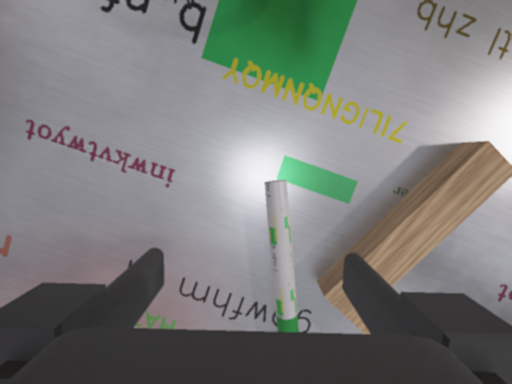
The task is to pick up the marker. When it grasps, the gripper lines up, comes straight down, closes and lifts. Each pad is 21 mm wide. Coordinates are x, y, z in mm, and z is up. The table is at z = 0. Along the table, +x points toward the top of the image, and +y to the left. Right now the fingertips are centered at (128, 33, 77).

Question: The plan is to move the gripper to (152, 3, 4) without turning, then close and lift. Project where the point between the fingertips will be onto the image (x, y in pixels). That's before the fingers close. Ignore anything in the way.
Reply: (295, 196)

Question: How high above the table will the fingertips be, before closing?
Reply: 4 mm

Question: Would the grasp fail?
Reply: Yes.
